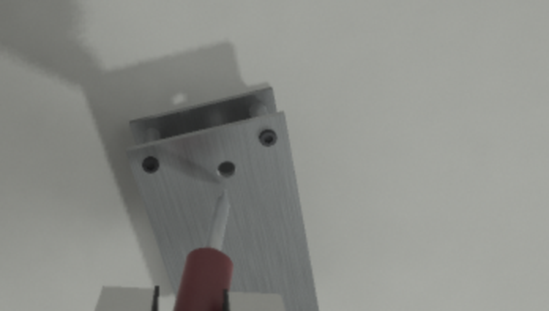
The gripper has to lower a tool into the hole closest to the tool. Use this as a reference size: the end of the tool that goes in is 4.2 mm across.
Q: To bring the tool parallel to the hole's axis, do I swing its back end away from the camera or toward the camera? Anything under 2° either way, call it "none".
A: Toward

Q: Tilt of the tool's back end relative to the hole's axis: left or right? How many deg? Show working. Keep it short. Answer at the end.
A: Tip at (224, 189)
30 mm back along its center line: (207, 275)
If it were straight, that would be at (238, 260)
The difference has a component of 33.6 px left
At about 4.3 px/mm, that's 33.6 / 4.3 = 7.8 mm
Its back end leans asin(7.8 / 30) = 15° that way, so its tip points right
So: 15° left

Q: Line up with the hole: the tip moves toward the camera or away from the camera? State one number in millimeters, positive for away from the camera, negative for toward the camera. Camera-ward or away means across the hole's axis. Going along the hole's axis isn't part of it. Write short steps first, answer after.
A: Tip at (224, 189), hole at (226, 169)
Gap along the axis ≈ 1.8 mm
Pushed straight in, it lands at (224, 186)
Its miss has a component of 15.9 px away from the camera
Scale that way ≈ 3.05 px/mm
Offset = 15.9 / 3.05 = 5.2 mm
So: -5.2

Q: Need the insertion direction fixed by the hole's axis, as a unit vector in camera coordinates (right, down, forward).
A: [-0.02, -0.47, 0.88]

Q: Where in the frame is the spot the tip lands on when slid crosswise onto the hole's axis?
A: (227, 173)
